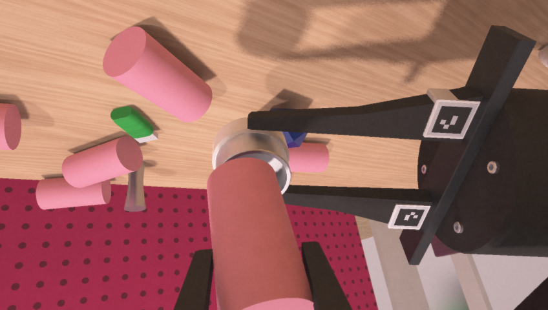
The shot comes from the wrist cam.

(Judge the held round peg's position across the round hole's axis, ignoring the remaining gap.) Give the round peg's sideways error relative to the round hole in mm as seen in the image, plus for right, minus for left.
-4.8 mm
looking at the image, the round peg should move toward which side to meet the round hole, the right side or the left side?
the right side
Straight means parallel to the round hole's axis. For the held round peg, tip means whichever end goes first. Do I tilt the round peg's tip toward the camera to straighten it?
No.
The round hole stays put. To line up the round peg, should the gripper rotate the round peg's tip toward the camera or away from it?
Rotate the tip 7° away from the camera.
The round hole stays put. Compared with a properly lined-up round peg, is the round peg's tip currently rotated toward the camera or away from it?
The tip is rotated 7° toward the camera.
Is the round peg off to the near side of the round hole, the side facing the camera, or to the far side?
near
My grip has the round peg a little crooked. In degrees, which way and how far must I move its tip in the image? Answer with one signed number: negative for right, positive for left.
-5°
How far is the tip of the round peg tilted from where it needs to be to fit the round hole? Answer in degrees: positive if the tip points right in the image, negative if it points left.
-5°
